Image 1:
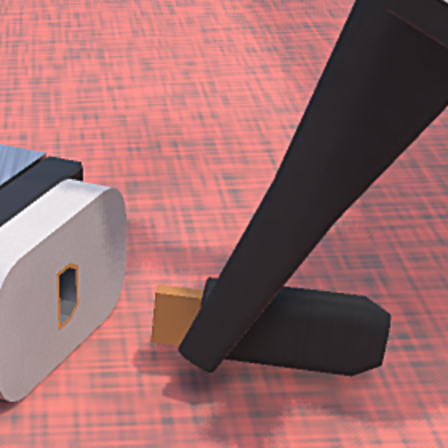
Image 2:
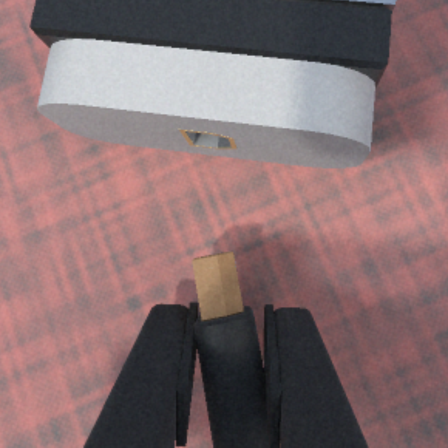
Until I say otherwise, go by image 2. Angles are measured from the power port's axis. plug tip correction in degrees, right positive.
18
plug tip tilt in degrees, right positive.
-18
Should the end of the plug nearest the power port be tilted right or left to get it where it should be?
right
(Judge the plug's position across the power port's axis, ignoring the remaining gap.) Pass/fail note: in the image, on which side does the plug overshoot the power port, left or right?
Right
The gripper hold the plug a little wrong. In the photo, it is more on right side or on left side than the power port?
Right side
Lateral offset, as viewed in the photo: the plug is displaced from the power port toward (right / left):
Right
